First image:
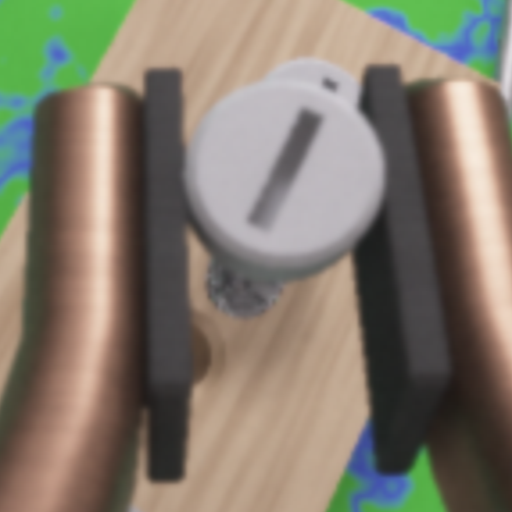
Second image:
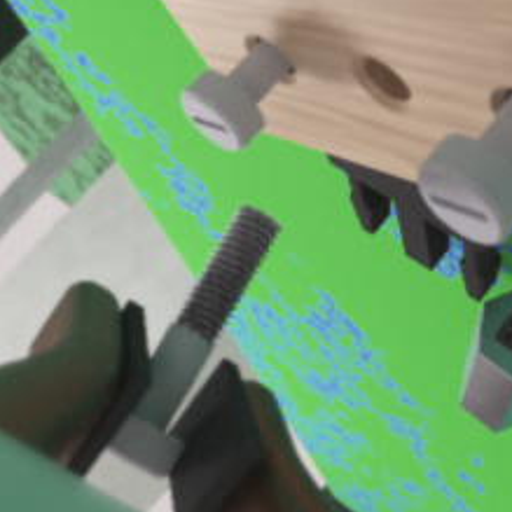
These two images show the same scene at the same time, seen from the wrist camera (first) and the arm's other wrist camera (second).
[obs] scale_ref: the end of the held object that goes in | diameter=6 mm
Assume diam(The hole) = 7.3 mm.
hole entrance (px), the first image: (175, 353)
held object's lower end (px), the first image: (243, 283)
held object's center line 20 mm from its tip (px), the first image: (266, 220)
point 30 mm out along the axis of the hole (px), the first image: (275, 289)
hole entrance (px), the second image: (382, 84)
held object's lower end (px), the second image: (261, 216)
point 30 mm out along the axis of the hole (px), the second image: (223, 264)
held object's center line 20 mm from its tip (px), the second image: (174, 365)
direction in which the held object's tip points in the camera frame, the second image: [0.51, -0.86, 0.07]
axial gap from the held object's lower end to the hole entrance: 22.2 mm
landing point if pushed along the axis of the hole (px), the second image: (375, 88)
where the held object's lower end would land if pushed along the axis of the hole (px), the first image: (174, 331)
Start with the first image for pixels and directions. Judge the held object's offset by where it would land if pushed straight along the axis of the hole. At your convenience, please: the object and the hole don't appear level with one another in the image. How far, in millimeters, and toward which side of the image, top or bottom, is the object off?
Toward the top, 2.1 mm
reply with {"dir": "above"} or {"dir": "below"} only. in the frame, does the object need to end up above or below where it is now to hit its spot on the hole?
{"dir": "below"}
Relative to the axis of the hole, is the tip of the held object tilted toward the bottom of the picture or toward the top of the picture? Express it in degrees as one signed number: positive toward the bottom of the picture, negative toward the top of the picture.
0
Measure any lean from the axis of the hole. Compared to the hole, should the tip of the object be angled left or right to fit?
Left.
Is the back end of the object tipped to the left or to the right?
left
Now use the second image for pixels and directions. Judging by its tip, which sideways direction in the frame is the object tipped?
Left
